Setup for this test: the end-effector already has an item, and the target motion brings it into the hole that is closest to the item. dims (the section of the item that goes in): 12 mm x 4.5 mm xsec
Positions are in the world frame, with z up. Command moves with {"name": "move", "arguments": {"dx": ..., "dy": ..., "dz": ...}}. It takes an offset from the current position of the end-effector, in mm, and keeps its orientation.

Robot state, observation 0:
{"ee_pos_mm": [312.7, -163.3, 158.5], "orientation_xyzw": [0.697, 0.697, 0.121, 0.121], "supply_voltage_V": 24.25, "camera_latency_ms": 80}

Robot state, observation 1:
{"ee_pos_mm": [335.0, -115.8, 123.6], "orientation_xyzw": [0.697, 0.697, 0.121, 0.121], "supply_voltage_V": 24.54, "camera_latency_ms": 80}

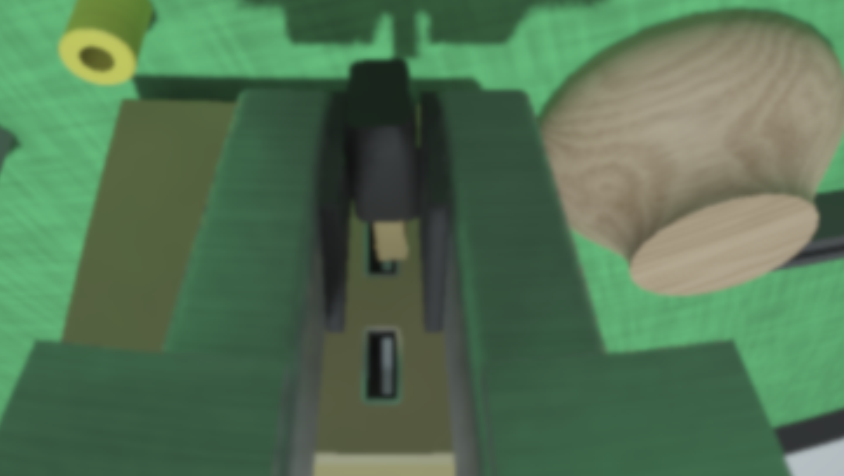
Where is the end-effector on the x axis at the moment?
335.0
